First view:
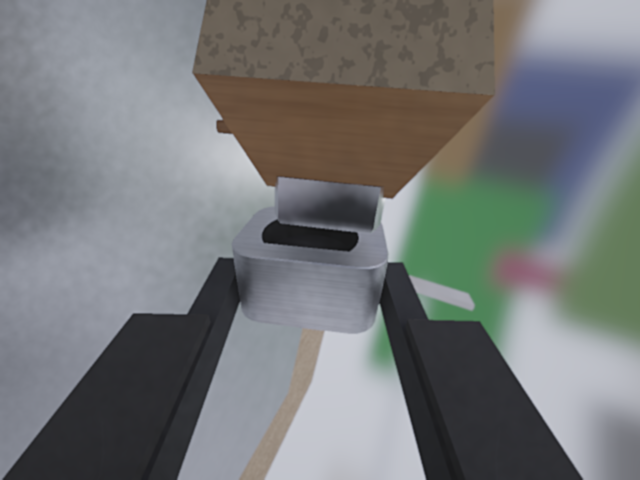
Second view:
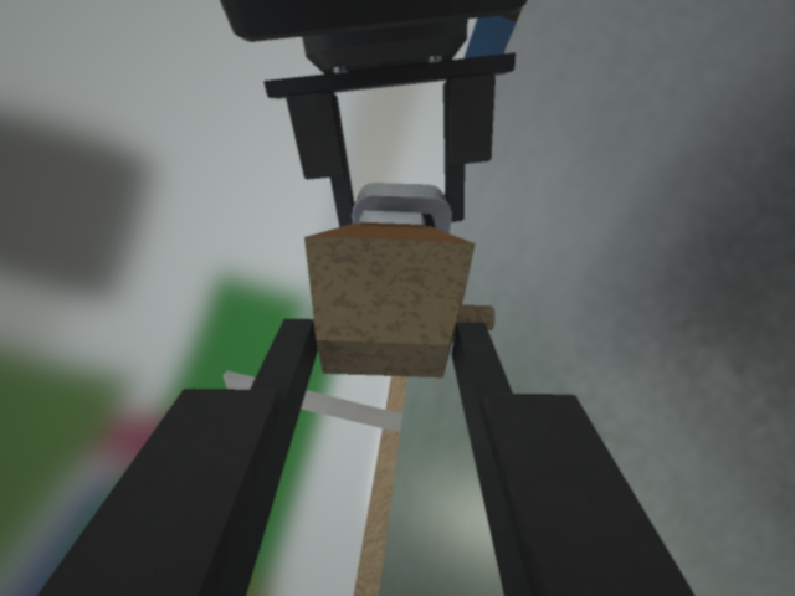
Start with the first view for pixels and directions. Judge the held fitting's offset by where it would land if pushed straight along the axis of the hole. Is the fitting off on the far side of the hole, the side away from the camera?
No
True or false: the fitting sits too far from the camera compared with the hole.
False
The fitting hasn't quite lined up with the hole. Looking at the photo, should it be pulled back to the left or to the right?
It should be pulled back to the left.
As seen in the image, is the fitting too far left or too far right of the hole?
Too far right
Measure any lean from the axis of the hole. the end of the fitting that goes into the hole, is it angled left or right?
left
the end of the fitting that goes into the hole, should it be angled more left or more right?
right
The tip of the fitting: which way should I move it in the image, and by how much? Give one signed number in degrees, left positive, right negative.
-2.0°
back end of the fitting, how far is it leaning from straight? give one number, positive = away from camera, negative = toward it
+5.8°
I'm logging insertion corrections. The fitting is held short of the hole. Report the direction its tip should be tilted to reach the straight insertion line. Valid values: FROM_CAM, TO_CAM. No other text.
FROM_CAM
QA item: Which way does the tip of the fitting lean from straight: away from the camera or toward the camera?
The tip leans 5.8° toward the camera.
